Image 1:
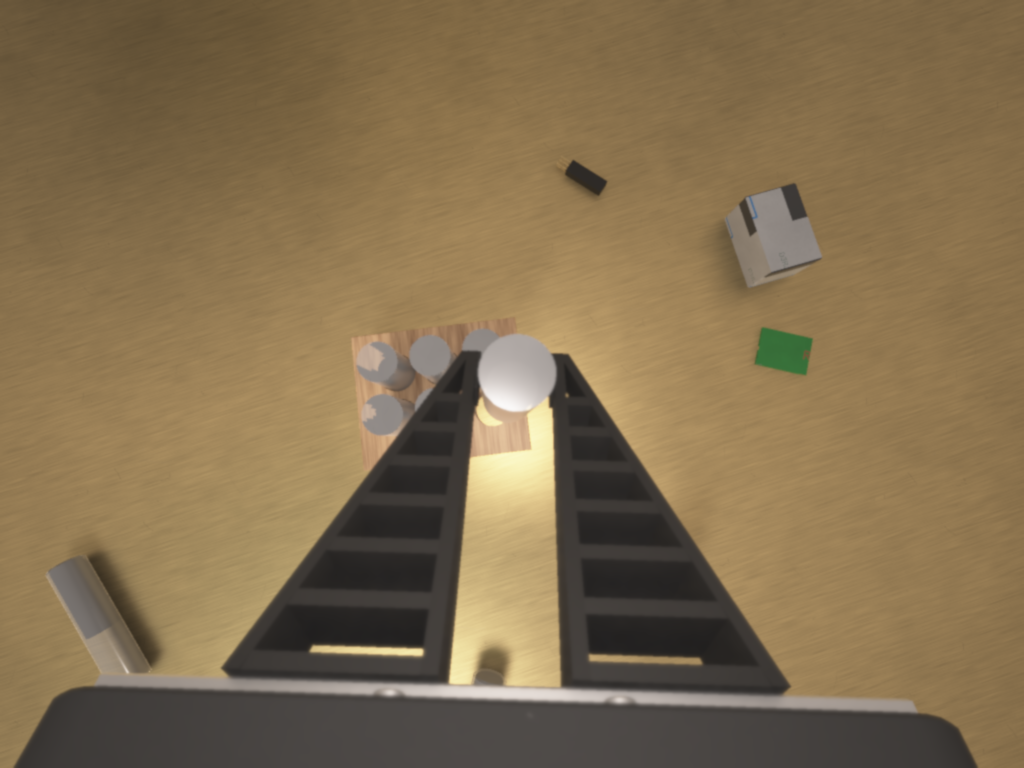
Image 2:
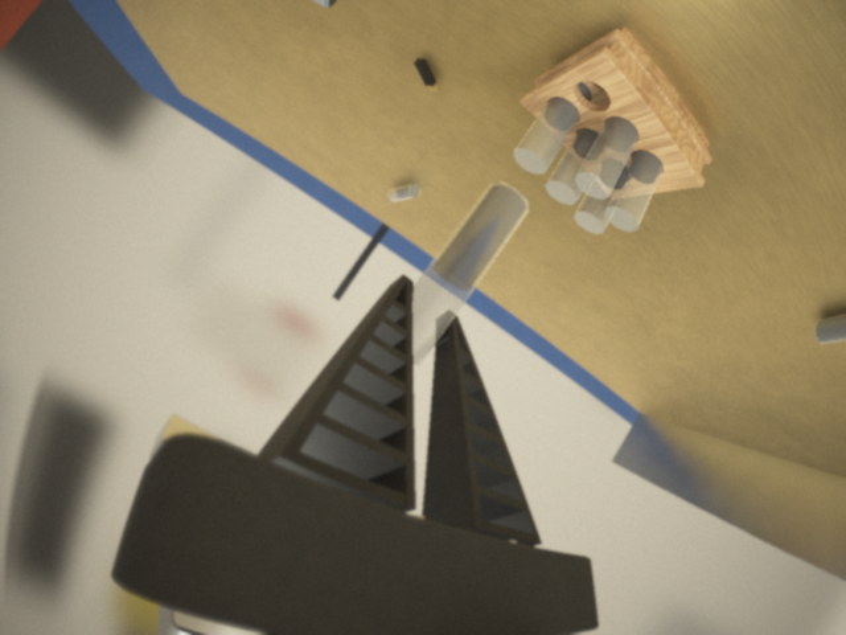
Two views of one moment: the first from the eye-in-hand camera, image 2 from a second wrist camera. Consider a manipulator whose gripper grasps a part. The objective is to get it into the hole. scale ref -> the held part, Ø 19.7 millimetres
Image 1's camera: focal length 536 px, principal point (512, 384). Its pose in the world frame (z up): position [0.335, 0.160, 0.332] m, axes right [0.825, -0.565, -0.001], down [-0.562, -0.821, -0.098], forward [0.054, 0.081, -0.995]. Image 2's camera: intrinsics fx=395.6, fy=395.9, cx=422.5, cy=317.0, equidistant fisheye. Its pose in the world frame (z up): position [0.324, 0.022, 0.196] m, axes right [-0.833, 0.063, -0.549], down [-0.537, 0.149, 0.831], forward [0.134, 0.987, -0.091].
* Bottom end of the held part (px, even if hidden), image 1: (507, 398)
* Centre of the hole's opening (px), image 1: (492, 406)
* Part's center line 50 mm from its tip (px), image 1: (512, 384)
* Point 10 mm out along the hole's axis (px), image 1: (491, 405)
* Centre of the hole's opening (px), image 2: (592, 96)
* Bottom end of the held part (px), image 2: (510, 196)
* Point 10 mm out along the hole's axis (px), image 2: (585, 107)
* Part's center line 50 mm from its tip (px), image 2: (442, 290)
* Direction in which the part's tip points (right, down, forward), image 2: [0.58, -0.81, 0.10]
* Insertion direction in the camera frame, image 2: [0.55, -0.83, 0.09]
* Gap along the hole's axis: 82.8 mm
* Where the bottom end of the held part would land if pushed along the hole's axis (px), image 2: (583, 83)
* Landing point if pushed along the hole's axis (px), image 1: (508, 409)

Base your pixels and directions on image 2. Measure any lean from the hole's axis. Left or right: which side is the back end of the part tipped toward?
Left

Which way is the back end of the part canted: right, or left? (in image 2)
It's canted left.

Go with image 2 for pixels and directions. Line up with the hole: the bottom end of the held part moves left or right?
Right

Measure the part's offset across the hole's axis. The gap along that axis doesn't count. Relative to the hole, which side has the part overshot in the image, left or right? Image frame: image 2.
Left

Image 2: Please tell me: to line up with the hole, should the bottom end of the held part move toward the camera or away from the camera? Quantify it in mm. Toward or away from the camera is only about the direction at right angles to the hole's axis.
Away, 5.5 mm

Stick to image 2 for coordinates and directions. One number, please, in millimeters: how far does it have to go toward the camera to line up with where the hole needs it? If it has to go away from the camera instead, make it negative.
-5.5 mm

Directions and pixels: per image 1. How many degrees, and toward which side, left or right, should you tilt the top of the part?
2 degrees, left

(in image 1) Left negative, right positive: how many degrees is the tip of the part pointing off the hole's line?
-2°

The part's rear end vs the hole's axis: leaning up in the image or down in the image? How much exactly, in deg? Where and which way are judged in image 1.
Up, 1°
